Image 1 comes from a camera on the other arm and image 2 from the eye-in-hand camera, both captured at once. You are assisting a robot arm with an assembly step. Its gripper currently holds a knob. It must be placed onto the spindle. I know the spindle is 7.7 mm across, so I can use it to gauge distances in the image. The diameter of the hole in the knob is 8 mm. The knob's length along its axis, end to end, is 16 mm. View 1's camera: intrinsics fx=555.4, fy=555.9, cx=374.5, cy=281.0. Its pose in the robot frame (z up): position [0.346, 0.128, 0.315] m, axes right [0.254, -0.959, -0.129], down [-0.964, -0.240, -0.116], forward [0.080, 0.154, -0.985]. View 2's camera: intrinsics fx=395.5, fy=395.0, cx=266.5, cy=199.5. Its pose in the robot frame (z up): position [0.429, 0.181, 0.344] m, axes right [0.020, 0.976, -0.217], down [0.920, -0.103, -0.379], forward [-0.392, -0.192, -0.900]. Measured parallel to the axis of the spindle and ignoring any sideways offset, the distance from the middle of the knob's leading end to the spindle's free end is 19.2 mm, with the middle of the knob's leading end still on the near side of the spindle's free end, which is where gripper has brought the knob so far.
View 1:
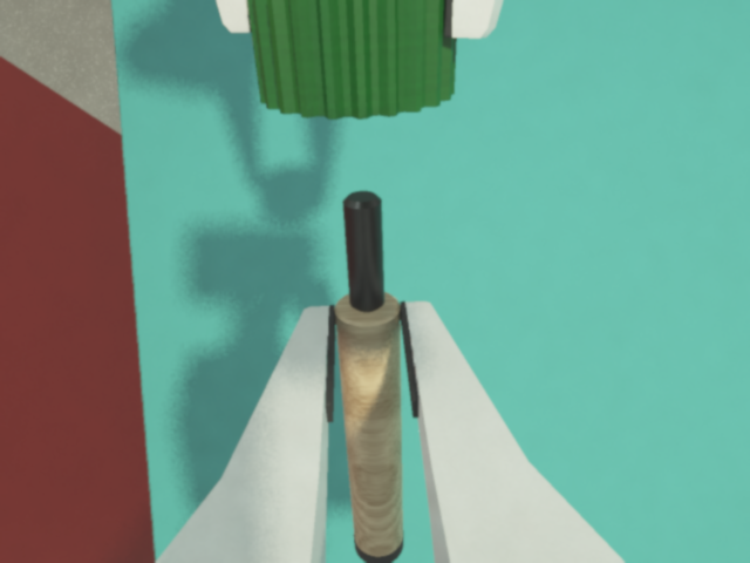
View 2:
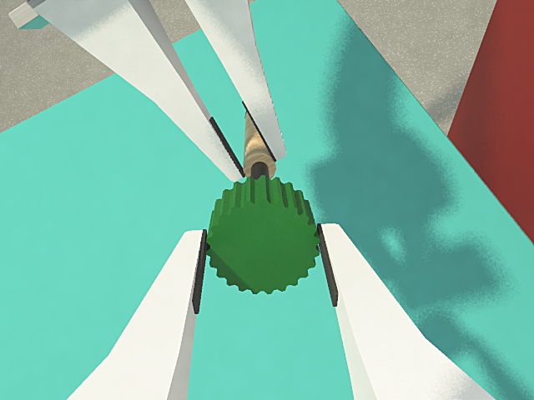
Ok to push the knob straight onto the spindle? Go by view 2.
Yes. It's lined up and straight, so slide it straight on.
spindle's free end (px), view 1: [361, 196]
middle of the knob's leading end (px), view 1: [357, 93]
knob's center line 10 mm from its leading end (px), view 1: [354, 31]
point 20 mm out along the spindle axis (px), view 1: [356, 88]
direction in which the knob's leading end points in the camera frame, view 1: [0.03, 0.85, 0.52]
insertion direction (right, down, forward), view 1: [0.03, 0.85, 0.52]
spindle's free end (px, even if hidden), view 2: [261, 195]
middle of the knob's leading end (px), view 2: [262, 221]
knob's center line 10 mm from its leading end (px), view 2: [262, 238]
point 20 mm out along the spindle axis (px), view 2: [262, 222]
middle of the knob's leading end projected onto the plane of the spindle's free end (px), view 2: [260, 195]
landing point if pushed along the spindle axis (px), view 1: [362, 196]
